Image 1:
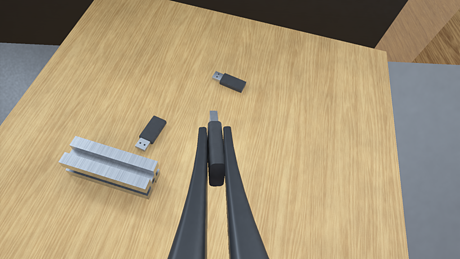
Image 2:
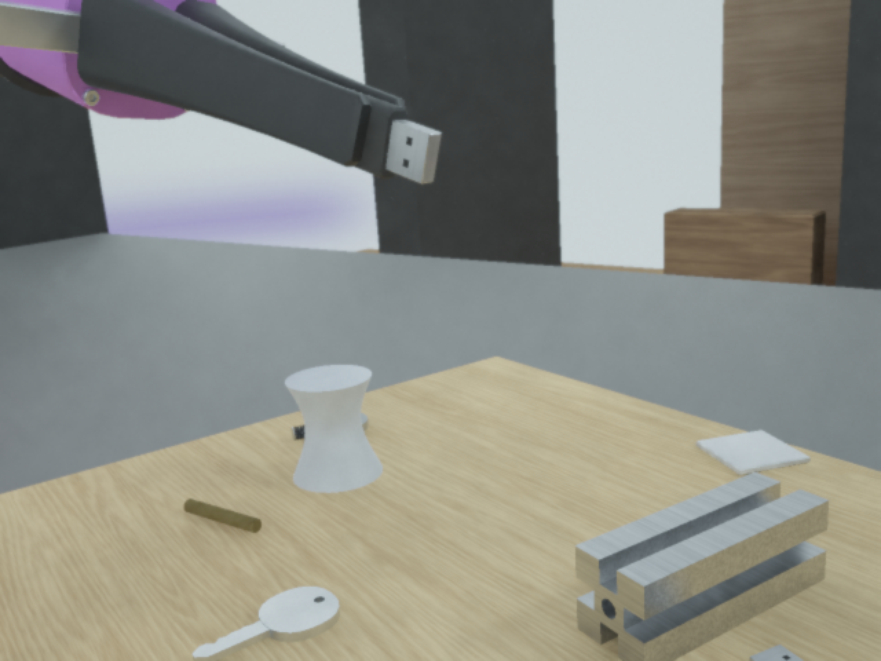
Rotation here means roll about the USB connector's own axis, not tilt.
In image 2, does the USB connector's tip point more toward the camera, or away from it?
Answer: toward
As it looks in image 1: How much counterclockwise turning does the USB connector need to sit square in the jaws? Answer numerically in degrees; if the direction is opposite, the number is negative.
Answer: +5
